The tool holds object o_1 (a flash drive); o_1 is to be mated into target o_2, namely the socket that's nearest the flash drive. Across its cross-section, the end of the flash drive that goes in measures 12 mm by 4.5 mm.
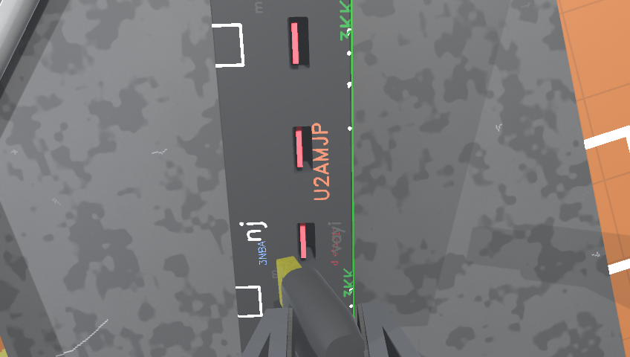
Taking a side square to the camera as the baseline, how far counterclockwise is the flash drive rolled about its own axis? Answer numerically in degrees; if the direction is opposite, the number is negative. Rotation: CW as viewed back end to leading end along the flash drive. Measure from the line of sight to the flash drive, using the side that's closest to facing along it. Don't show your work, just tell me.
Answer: -25

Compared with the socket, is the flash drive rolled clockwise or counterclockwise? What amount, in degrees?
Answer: 1 degree counterclockwise

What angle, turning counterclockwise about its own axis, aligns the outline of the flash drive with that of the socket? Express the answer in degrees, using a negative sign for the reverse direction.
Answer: -1

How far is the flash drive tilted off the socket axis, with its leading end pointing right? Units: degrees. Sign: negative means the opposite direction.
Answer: -18

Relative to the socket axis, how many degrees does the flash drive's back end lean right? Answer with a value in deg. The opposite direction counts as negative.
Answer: 18

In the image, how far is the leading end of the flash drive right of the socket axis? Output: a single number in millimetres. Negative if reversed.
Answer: -4.7

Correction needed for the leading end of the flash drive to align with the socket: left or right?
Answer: right

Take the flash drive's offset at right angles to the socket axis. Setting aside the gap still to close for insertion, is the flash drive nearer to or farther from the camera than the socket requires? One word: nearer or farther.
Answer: farther

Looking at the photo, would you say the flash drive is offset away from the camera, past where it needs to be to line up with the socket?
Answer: Yes
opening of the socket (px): (306, 243)
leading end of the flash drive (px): (286, 279)
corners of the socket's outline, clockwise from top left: (296, 223), (314, 222), (316, 263), (298, 264)
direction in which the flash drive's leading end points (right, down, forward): [-0.34, -0.26, 0.90]
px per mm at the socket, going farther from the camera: 3.3
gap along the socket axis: 18.4 mm
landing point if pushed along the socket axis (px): (289, 246)
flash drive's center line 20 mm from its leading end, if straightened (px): (283, 328)
